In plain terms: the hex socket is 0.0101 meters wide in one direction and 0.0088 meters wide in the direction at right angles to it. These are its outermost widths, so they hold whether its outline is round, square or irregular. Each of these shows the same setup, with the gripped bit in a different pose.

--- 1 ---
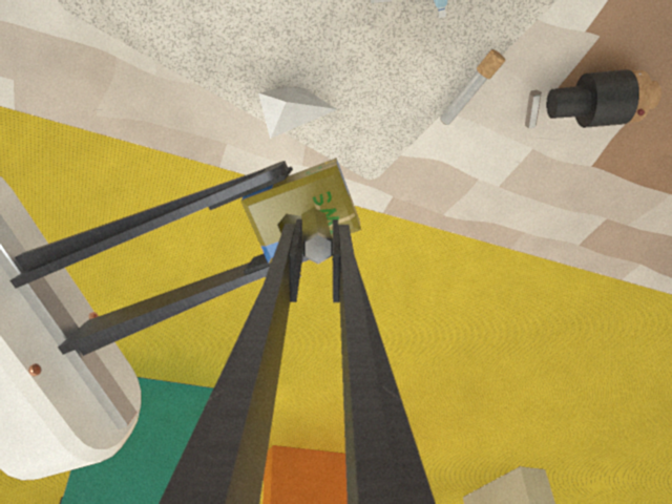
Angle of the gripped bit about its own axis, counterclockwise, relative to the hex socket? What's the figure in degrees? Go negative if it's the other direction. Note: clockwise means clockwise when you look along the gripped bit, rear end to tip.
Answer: -21

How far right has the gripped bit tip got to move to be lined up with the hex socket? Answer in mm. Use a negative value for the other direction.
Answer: -7
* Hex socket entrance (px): x=291, y=226
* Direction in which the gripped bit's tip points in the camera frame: [-0.08, -0.32, 0.94]

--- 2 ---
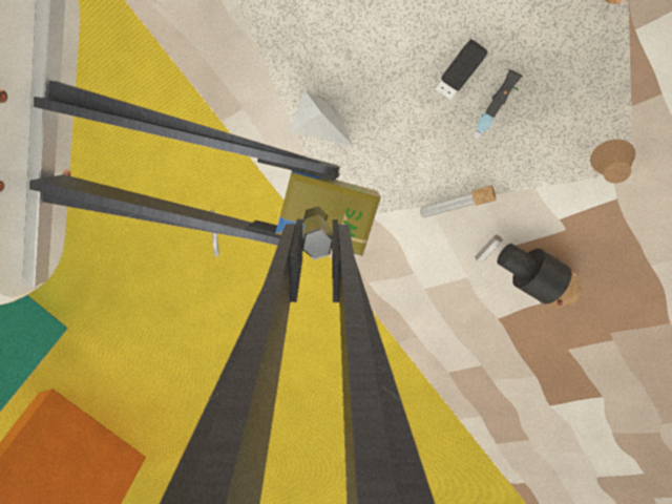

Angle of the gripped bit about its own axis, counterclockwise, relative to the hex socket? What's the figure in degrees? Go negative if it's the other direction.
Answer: +4

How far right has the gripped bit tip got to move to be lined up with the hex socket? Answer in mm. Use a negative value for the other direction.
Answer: 0
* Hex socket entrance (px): x=315, y=218
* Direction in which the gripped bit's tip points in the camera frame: [-0.06, -0.20, 0.98]

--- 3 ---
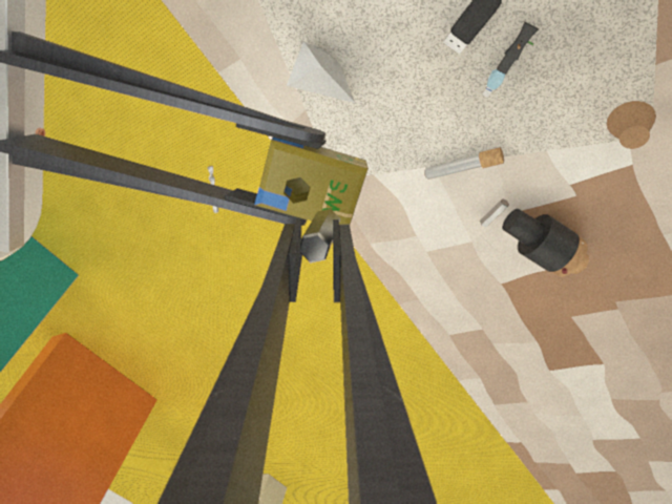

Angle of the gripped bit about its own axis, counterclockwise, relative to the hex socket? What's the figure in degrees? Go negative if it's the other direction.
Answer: +1

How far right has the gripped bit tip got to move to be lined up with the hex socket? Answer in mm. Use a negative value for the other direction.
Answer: -12
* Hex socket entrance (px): x=296, y=190
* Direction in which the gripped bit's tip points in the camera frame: [0.10, -0.30, 0.95]

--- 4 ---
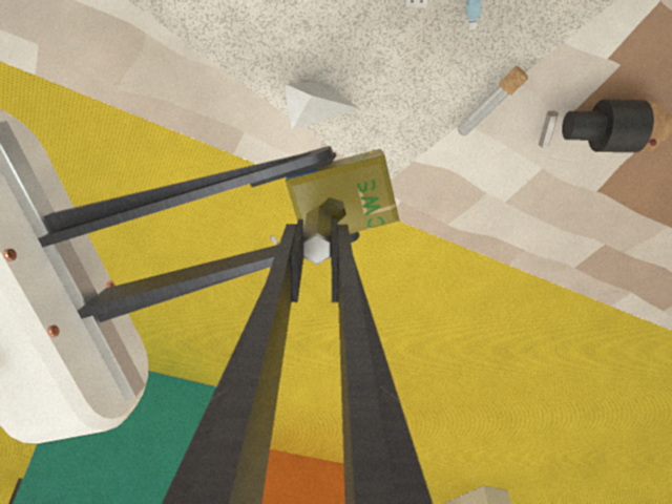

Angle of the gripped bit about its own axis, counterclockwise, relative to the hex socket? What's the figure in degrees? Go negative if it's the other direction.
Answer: -15

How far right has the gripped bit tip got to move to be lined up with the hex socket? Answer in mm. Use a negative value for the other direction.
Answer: +5
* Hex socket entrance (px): x=332, y=211
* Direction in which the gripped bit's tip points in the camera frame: [-0.01, -0.34, 0.94]

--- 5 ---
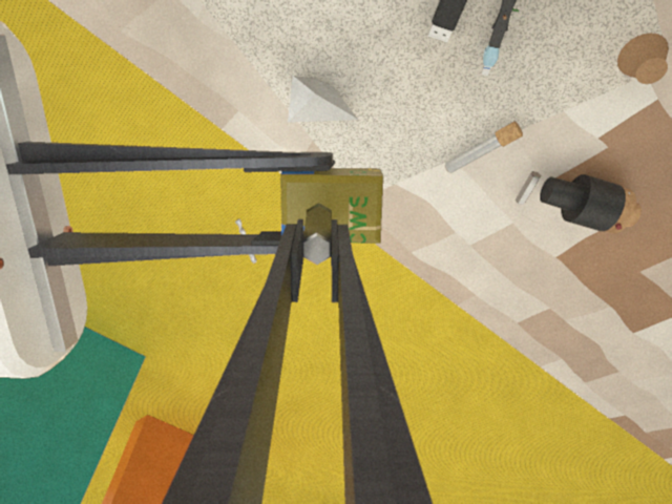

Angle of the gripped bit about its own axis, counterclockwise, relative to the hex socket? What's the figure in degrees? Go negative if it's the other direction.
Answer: 0

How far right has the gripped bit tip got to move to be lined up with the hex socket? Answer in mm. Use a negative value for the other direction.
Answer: 0
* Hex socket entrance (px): x=318, y=217
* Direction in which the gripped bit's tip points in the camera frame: [-0.01, -0.34, 0.94]

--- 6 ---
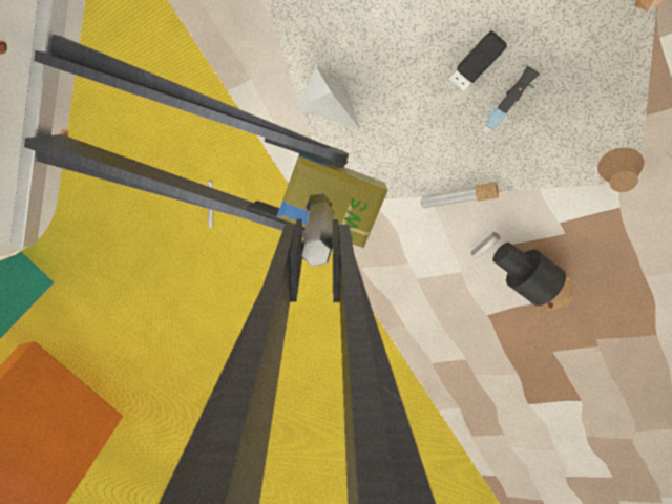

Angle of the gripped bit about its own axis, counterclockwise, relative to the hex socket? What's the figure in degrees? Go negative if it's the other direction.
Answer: +6

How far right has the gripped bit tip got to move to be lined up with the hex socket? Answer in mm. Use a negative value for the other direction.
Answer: -1
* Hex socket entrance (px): x=318, y=205
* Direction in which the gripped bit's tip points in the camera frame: [0.02, -0.43, 0.90]
